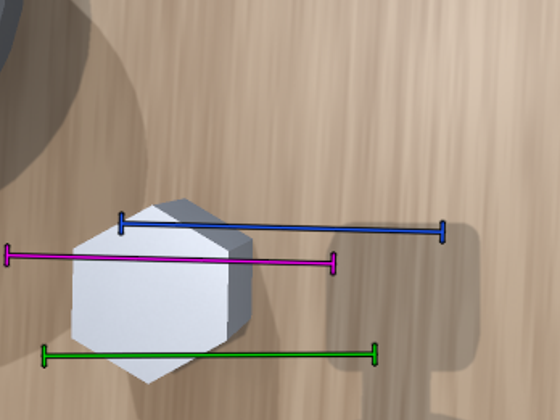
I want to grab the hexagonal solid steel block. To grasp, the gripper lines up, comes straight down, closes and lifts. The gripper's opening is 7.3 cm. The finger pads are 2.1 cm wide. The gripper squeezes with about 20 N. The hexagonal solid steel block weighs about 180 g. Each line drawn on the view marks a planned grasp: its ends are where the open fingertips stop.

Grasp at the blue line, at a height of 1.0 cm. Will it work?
No
